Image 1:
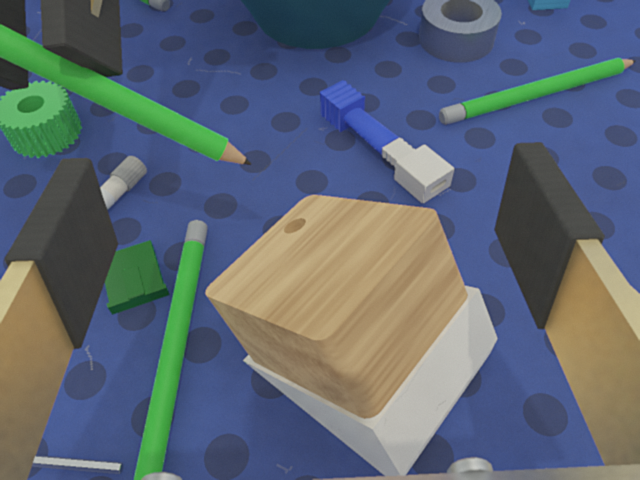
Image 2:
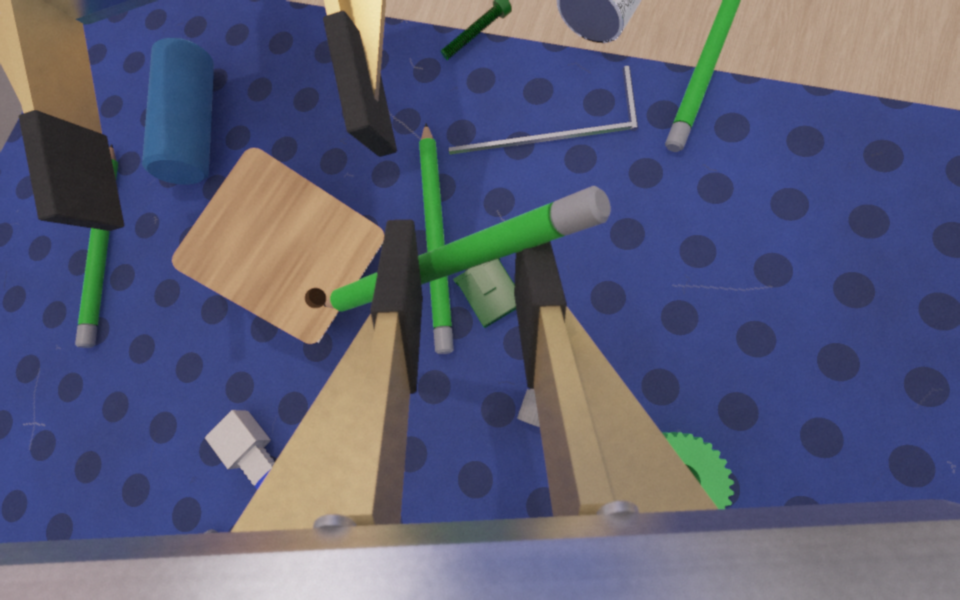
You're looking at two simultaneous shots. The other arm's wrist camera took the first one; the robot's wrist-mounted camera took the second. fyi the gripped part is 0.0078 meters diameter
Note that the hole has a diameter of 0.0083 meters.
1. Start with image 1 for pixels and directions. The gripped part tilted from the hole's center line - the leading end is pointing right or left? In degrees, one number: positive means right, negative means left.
34
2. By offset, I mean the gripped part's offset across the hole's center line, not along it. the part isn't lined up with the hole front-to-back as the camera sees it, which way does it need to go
forward, toward the camera
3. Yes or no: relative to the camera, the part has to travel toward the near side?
Yes
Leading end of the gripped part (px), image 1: (250, 164)
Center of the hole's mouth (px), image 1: (294, 225)
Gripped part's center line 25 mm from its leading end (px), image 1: (178, 128)
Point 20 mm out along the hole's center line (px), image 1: (268, 177)
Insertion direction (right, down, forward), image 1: [0.41, 0.76, 0.50]
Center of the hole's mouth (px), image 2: (315, 298)
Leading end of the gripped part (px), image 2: (324, 305)
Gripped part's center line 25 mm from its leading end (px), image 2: (365, 290)
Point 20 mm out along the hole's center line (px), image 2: (313, 300)
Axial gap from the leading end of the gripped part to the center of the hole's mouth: 25.4 mm
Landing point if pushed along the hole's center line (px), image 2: (326, 302)
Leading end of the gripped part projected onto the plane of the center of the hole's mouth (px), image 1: (285, 225)
